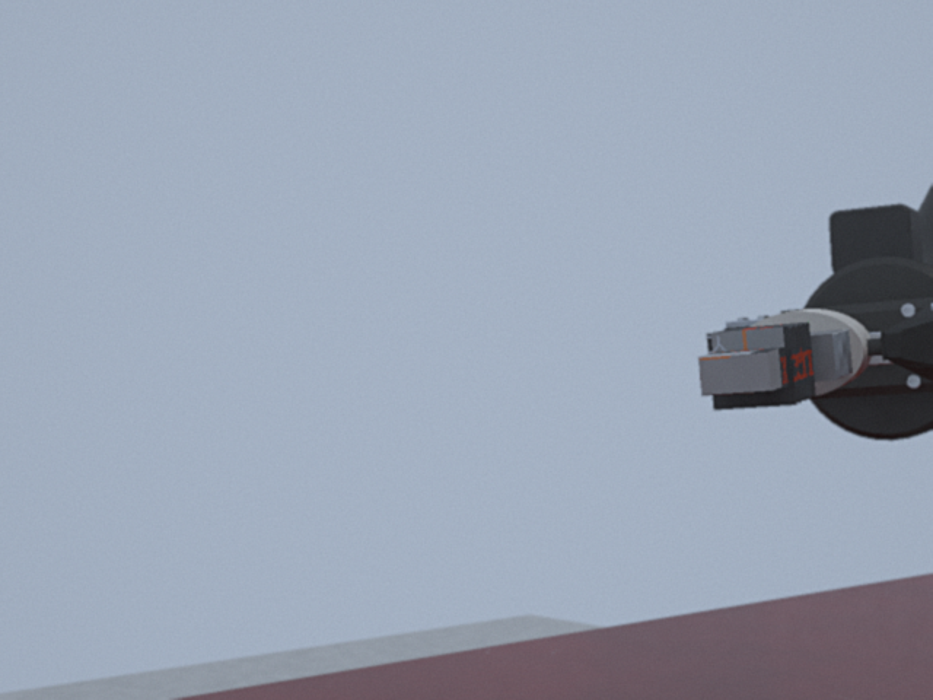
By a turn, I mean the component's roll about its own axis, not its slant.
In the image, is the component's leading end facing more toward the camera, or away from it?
Toward
